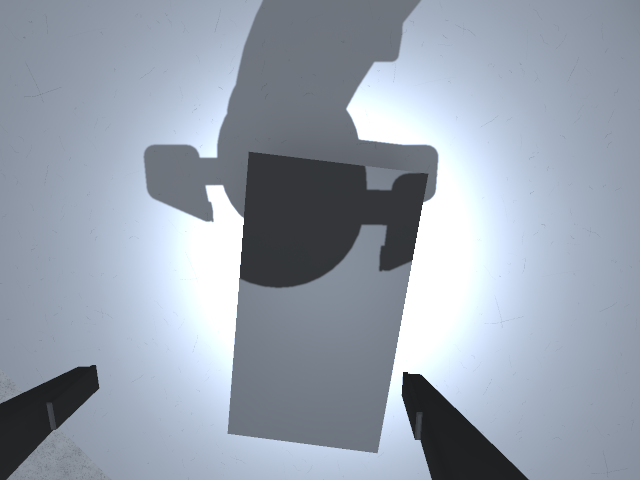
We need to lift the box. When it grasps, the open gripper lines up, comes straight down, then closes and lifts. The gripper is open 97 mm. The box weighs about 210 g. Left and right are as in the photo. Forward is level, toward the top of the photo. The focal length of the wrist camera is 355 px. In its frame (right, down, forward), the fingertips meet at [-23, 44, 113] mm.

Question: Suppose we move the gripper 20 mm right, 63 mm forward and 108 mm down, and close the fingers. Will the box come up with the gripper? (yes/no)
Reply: no

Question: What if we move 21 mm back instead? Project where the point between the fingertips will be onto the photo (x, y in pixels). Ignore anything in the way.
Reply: [251, 435]

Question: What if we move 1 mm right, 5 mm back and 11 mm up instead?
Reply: [243, 418]
